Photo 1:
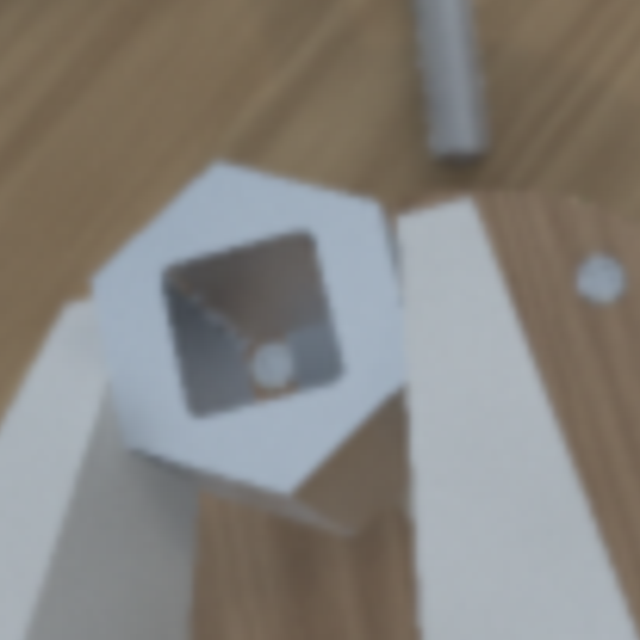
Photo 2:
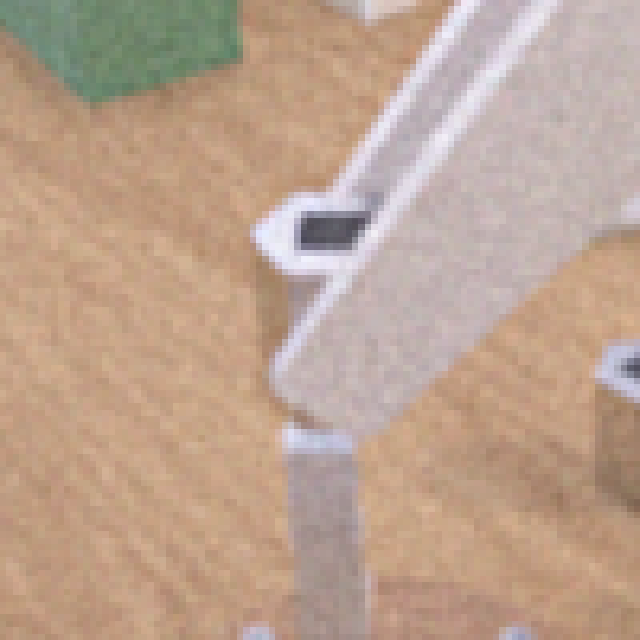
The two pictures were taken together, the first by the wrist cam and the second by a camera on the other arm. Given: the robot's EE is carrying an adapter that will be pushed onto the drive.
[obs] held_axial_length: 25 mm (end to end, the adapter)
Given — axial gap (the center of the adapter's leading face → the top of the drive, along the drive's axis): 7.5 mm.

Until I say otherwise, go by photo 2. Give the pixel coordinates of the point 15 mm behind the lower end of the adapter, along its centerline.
(338, 297)
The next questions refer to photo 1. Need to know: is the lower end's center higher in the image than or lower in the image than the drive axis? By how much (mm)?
3.9 mm lower
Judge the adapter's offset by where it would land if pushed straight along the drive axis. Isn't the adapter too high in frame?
No
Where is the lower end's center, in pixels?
(322, 392)
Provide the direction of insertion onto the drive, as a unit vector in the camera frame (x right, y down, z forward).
[0.15, 0.34, 0.93]
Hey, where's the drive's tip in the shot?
(353, 358)
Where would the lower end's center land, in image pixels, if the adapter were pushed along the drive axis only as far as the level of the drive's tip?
(339, 409)
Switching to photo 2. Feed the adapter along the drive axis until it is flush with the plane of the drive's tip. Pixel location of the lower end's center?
(346, 437)
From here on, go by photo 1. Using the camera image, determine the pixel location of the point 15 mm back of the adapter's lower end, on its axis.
(282, 353)
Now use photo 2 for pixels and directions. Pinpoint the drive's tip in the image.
(321, 429)
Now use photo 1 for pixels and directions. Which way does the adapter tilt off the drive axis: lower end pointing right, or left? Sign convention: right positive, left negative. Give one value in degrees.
0
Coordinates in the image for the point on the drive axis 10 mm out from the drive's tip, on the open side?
(332, 332)
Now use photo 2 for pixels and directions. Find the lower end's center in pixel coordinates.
(344, 391)
